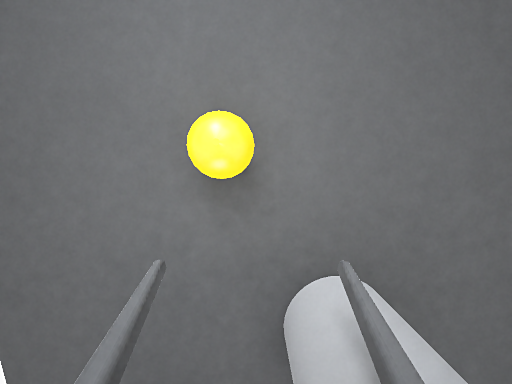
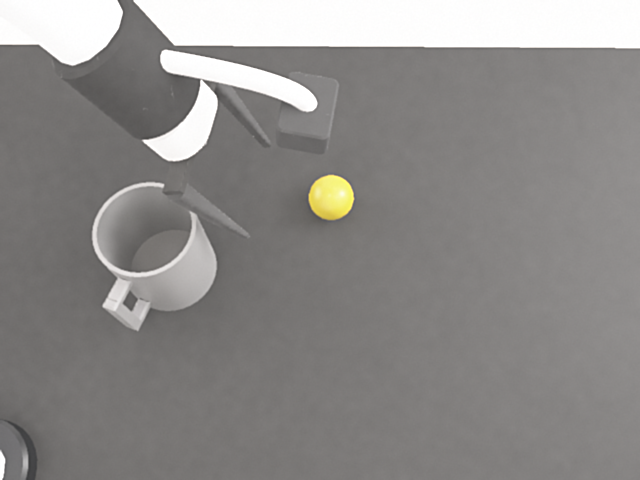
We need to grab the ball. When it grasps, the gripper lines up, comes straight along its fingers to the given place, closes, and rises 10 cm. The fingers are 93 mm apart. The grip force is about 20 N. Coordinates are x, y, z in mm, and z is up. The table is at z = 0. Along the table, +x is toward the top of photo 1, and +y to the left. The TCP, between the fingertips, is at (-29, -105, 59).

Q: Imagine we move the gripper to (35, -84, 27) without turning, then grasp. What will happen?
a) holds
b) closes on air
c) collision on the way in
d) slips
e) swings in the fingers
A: a
